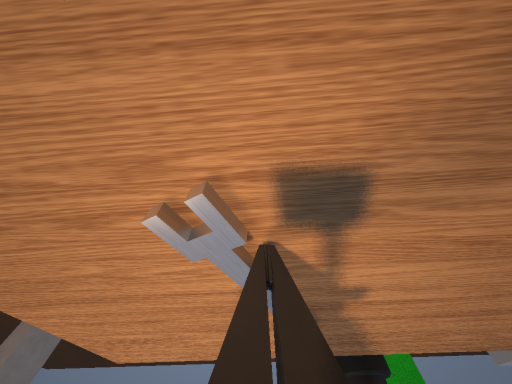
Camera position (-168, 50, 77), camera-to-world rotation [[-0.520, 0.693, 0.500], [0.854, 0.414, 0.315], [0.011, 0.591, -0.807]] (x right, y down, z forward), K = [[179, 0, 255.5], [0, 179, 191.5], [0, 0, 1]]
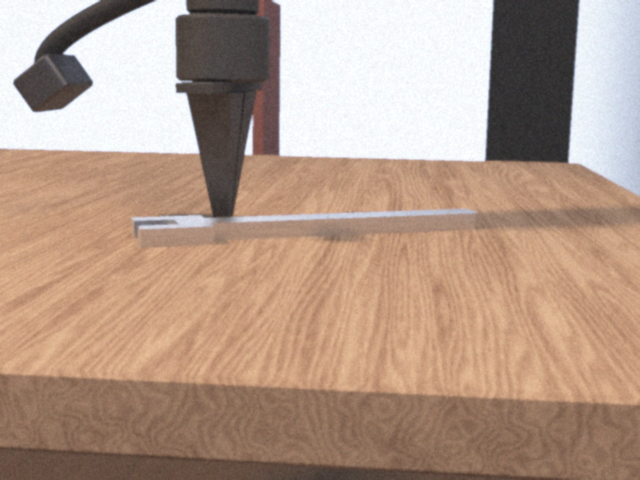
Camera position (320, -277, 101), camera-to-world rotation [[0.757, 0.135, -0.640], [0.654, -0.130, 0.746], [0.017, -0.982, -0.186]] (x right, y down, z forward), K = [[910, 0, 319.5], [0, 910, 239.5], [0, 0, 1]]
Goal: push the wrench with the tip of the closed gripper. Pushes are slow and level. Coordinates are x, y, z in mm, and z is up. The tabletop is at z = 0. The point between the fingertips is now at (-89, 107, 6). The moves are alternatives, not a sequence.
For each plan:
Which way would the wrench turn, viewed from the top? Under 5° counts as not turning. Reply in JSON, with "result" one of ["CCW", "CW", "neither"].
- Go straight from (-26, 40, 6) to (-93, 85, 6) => {"result": "CW"}
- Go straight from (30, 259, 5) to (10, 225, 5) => {"result": "neither"}
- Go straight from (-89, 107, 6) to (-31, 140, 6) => {"result": "neither"}
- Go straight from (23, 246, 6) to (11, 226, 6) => {"result": "neither"}
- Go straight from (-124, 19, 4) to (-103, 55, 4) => {"result": "neither"}
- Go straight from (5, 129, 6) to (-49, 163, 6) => {"result": "CCW"}
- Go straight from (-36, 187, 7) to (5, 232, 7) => {"result": "neither"}
